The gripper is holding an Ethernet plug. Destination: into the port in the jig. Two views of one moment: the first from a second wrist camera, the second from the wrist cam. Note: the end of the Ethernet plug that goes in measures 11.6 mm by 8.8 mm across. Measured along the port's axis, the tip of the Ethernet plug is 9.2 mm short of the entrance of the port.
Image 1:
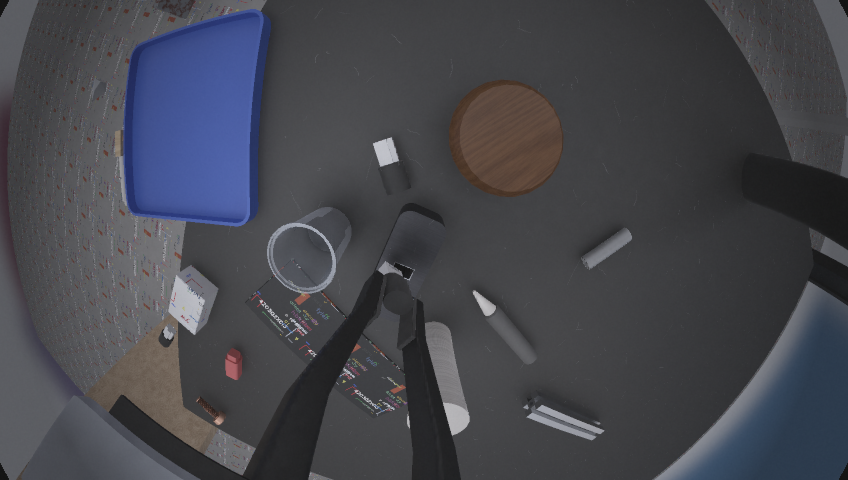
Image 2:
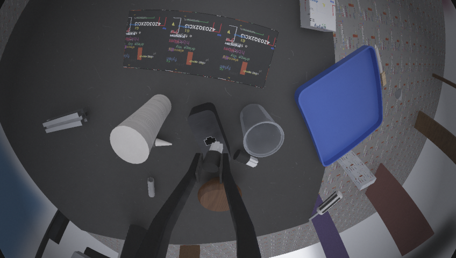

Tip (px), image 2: (217, 145)
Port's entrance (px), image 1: (402, 271)
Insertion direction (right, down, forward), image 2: [-0.06, -0.49, 0.87]
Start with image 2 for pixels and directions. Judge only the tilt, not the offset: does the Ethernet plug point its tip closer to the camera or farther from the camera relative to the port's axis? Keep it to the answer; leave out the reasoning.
Closer
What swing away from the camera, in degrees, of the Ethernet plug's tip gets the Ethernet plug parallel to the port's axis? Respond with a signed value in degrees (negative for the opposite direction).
5
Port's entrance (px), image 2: (210, 141)
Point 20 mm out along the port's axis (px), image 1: (400, 286)
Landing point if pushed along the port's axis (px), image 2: (217, 140)
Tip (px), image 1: (389, 270)
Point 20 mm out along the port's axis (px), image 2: (209, 152)
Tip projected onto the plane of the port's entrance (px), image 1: (391, 264)
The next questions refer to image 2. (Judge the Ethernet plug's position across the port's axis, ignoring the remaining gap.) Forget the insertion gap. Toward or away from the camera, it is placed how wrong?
Too much toward the camera
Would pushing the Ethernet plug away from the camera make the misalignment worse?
No
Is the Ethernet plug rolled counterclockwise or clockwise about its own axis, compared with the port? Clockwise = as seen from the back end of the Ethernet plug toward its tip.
Clockwise
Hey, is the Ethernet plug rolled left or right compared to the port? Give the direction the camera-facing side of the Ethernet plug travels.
Right
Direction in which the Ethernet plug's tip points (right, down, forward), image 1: [-0.23, -0.39, 0.89]
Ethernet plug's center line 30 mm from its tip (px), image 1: (398, 299)
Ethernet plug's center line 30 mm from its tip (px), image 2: (210, 165)
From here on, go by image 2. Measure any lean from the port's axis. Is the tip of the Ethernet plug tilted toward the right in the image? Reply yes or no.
yes
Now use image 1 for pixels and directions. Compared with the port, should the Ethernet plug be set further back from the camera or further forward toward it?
Further back
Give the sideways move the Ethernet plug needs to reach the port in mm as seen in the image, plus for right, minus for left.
+7 mm
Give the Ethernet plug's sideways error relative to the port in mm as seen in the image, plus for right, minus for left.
-7 mm
